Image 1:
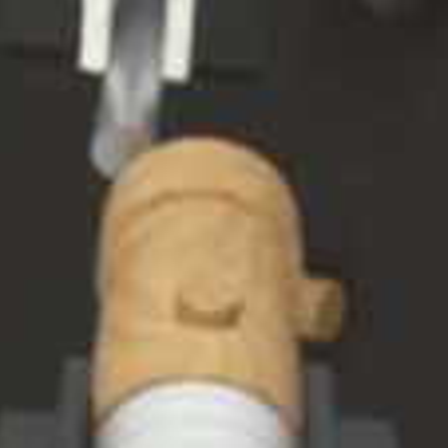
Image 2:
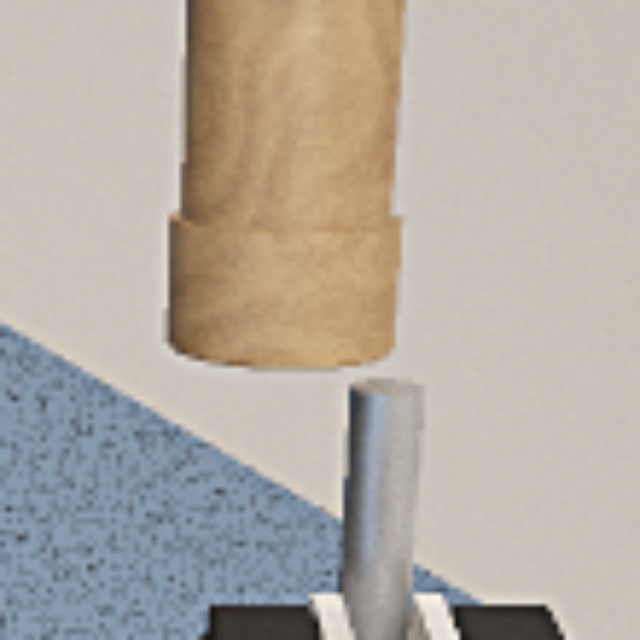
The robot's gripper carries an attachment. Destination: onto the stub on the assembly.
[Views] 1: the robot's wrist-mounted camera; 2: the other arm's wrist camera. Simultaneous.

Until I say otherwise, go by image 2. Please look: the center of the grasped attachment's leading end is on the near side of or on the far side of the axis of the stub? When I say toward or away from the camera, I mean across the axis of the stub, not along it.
Far side
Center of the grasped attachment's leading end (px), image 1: (201, 226)
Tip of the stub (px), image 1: (124, 152)
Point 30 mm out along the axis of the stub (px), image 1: (100, 342)
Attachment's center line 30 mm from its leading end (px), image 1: (196, 428)
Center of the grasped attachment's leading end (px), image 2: (279, 346)
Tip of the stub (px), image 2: (388, 387)
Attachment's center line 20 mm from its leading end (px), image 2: (292, 61)
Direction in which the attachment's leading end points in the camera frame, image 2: [0.00, 0.95, 0.30]
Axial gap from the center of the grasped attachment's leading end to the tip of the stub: 1.8 mm
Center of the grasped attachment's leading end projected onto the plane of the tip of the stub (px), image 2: (278, 371)
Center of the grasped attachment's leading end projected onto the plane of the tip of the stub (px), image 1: (202, 216)
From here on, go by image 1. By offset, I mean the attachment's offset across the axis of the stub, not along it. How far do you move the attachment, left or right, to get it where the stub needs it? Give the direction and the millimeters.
6.9 mm left
